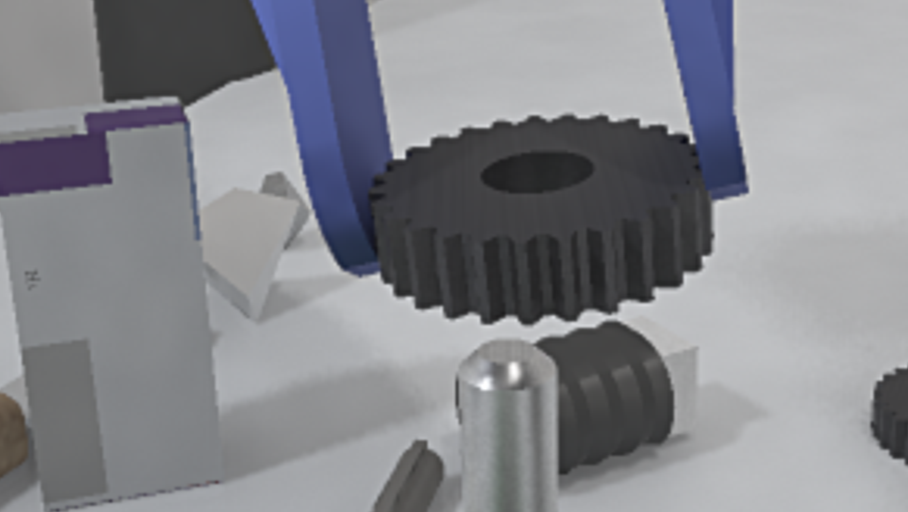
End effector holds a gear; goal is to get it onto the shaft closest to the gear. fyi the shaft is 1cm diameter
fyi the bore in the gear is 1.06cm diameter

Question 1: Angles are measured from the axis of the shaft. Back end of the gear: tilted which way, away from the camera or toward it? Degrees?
Toward the camera, 3°
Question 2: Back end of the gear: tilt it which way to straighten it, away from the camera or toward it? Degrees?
Away from the camera, 3°
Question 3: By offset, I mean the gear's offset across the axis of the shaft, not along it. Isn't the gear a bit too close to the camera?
Yes
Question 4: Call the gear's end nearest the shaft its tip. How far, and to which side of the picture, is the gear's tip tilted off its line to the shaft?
4° to the right
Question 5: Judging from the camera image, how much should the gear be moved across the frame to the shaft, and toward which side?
3.9 mm toward the left
